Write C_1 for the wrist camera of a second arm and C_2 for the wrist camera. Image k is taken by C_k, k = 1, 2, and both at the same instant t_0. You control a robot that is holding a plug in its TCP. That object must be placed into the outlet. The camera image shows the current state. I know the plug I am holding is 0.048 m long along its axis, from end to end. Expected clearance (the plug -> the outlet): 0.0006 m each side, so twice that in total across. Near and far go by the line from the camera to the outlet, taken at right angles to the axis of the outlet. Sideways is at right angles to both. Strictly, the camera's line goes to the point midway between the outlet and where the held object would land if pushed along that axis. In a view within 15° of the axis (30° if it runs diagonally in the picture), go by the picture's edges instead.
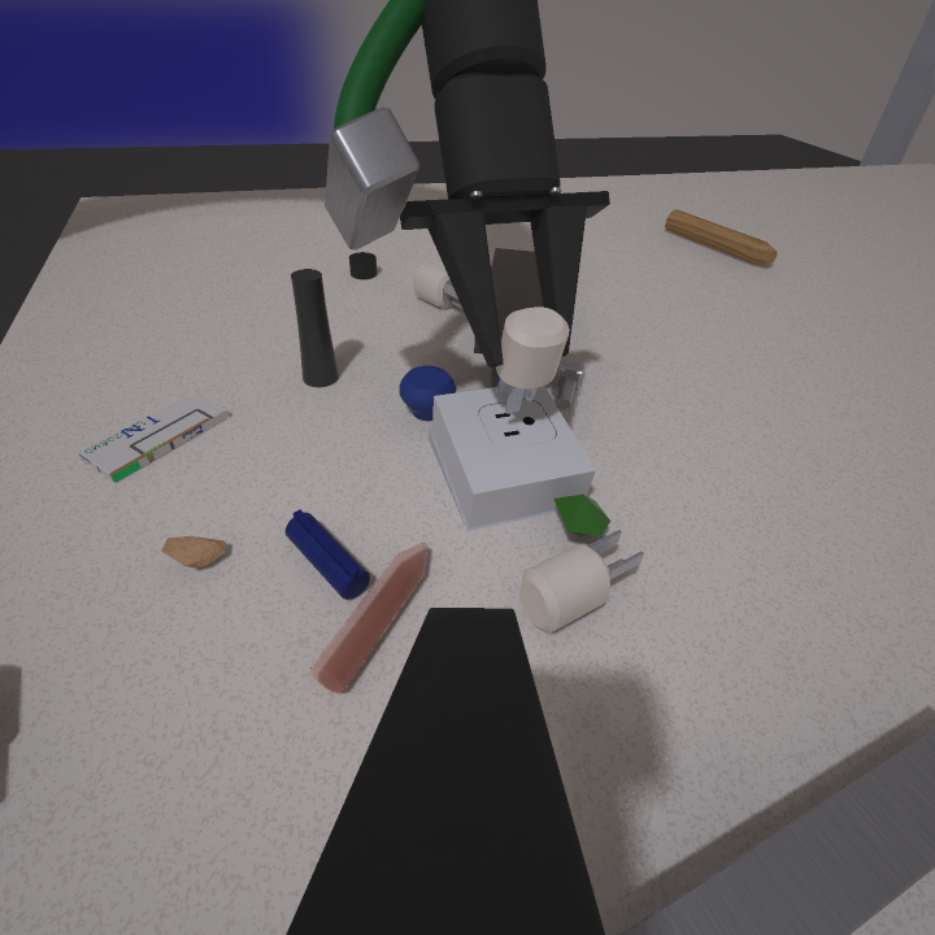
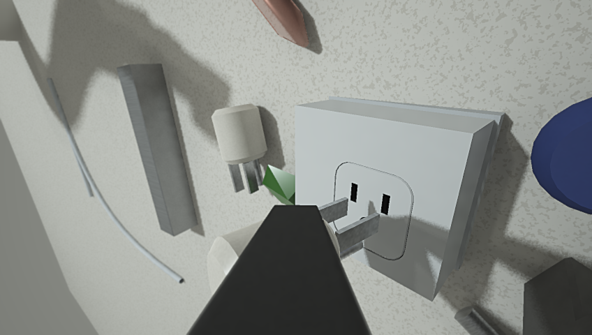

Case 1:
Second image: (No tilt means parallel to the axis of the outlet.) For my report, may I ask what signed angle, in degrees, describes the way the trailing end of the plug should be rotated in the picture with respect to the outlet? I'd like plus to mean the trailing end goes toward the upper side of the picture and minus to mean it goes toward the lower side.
-7°

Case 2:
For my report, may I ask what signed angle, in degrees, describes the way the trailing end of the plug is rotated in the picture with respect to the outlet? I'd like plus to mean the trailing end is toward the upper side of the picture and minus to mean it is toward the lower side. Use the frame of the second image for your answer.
+7°

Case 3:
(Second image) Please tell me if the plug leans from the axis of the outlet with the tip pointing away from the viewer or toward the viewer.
toward

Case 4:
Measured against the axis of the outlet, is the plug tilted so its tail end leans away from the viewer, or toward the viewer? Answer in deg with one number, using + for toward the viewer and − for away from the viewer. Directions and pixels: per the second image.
-5

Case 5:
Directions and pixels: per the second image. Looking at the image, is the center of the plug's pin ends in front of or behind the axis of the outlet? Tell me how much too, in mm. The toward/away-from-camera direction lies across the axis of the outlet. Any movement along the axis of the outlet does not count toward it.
2.5 mm in front

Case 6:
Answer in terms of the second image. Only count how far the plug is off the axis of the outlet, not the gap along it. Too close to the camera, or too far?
Too close.

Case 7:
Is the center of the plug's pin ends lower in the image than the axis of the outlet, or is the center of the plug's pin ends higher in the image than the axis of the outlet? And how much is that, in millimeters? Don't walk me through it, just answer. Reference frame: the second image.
2.9 mm lower

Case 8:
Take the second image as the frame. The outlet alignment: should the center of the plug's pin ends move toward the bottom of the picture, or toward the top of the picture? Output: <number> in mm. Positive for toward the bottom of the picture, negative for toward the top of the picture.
-2.9

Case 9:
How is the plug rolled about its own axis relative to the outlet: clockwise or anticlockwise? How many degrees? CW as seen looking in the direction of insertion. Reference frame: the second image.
1° anticlockwise

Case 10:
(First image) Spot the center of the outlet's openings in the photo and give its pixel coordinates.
[517, 422]

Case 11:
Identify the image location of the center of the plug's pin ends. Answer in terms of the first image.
[517, 399]

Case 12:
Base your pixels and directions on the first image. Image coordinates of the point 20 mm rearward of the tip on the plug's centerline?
[525, 370]

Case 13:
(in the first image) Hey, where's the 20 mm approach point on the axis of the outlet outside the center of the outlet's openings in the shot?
[523, 390]

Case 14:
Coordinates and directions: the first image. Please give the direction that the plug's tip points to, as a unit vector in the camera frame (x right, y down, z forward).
[-0.12, 0.57, 0.81]

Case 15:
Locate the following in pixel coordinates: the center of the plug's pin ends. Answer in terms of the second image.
[360, 227]

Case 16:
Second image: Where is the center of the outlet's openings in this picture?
[367, 210]

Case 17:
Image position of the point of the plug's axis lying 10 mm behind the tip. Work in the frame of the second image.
[338, 237]

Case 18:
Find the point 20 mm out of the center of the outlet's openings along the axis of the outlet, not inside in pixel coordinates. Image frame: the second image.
[334, 233]

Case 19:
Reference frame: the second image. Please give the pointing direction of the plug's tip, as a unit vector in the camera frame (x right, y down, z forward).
[0.80, -0.21, 0.57]

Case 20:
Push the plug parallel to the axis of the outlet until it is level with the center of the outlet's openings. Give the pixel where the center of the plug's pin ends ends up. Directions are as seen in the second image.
[377, 214]

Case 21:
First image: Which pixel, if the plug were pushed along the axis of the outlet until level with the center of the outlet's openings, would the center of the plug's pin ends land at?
[514, 417]

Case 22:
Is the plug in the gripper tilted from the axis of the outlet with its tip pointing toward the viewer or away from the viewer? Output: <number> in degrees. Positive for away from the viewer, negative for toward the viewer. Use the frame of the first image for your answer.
8

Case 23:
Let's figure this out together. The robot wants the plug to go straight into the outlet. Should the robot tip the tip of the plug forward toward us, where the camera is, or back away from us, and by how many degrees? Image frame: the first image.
Forward toward us, 8 degrees.
